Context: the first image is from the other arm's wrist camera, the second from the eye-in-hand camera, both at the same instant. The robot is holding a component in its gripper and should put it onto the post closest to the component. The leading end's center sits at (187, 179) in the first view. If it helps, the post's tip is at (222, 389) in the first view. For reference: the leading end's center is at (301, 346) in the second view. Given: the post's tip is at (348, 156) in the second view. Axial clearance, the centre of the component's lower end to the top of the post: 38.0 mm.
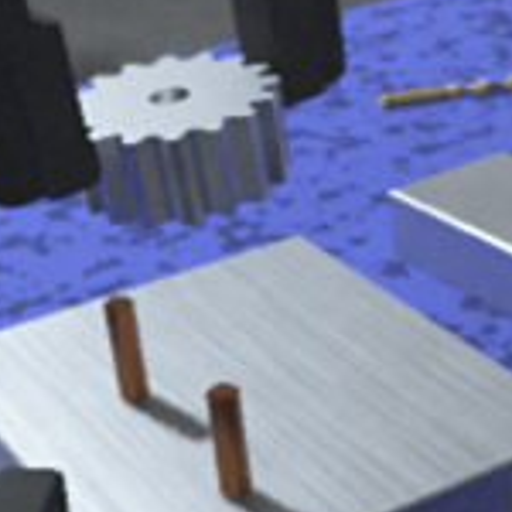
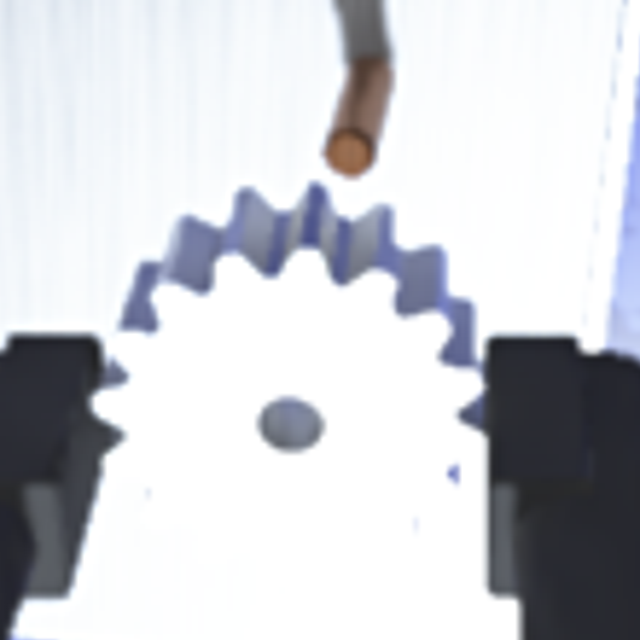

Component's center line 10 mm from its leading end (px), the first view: (174, 120)
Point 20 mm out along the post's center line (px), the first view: (207, 285)
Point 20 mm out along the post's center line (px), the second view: (325, 241)
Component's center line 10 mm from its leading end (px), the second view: (293, 402)
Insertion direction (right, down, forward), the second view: [0.07, -0.54, 0.84]
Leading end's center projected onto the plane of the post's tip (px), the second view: (349, 170)
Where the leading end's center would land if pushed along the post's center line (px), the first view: (217, 385)

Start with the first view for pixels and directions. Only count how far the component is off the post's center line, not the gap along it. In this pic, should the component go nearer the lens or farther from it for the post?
Nearer

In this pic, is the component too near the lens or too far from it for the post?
Too far

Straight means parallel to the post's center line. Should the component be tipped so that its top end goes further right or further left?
right

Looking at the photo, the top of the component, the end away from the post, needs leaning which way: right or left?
right

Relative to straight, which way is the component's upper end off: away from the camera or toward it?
Its upper end is off toward the camera.
